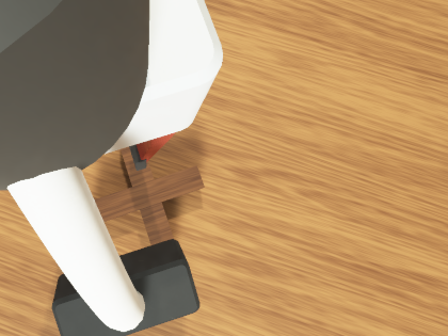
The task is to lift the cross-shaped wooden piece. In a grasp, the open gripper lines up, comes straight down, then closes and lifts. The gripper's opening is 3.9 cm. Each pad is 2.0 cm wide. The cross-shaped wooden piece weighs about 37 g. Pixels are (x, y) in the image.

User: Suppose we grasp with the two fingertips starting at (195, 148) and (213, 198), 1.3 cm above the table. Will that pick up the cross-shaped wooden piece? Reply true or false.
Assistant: true
